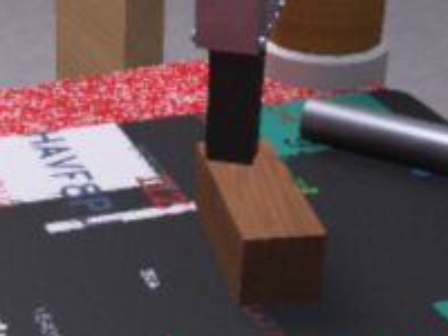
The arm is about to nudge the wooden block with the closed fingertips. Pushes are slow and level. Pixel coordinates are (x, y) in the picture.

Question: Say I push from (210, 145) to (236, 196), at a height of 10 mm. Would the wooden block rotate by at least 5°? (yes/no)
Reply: no

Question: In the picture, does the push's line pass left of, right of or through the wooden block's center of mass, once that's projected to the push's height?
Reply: Through it

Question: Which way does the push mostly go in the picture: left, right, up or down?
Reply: down
